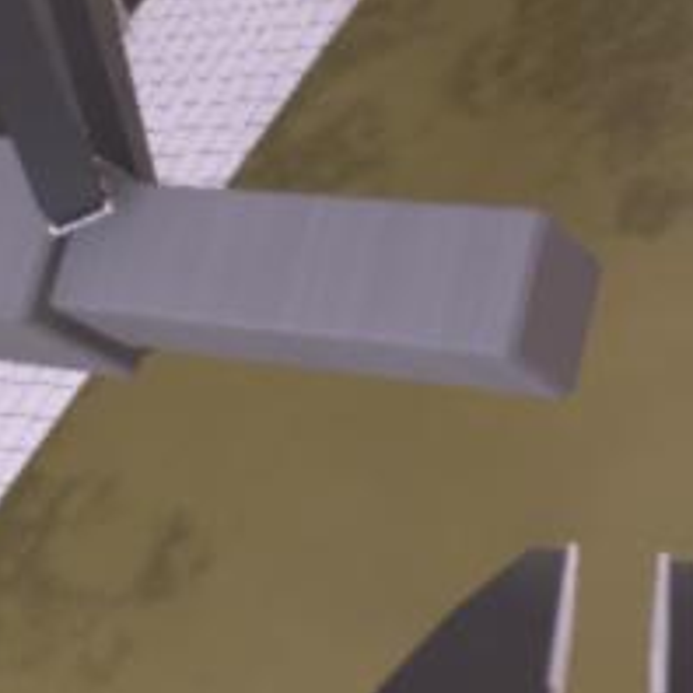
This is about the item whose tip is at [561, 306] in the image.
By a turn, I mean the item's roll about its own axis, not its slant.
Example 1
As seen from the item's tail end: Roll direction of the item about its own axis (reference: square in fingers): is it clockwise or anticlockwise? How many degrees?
15° clockwise
